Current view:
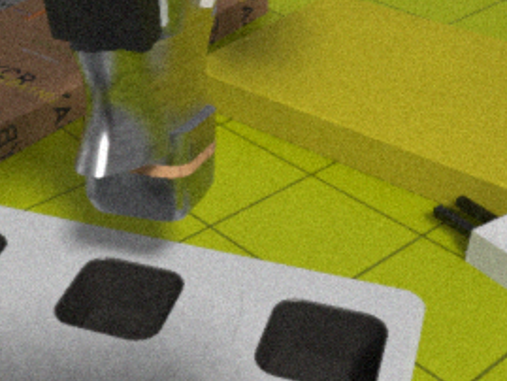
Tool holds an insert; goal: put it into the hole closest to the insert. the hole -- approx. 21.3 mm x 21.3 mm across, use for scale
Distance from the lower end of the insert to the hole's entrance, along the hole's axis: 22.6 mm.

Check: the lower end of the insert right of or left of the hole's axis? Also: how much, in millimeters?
right, 6.8 mm

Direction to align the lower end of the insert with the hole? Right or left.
left

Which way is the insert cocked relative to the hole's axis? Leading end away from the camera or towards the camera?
towards

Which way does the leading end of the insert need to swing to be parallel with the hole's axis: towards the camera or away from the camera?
away

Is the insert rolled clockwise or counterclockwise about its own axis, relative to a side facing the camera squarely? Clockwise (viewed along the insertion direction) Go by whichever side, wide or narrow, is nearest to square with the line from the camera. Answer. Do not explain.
clockwise
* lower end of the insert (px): (151, 200)
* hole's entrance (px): (120, 296)
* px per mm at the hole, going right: 5.1
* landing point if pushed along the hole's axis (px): (154, 294)
